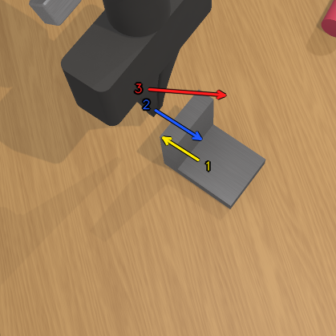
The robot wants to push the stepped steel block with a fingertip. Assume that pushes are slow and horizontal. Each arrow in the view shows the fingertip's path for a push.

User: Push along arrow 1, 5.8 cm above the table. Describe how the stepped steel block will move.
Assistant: It slides, and turns clockwise by about 25° (seen from above).
